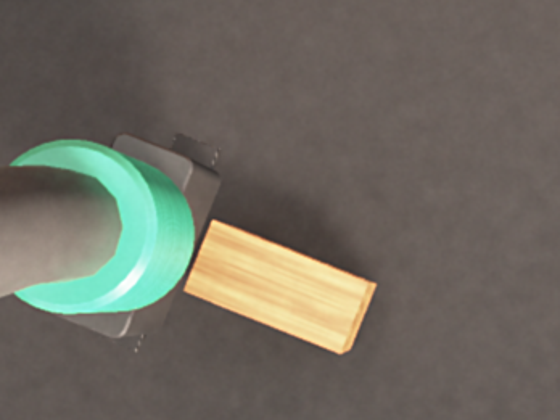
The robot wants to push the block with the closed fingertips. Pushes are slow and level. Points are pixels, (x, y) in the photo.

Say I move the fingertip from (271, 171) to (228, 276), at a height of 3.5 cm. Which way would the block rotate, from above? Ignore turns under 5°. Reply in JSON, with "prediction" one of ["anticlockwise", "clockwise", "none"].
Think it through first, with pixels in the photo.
In the photo, it goes mostly down.
The center of mass is at (283, 287).
The push's line passes left of the center of mass.
Pushing down, left of the center of mass, turns it counterclockwise.
Answer: {"prediction": "anticlockwise"}
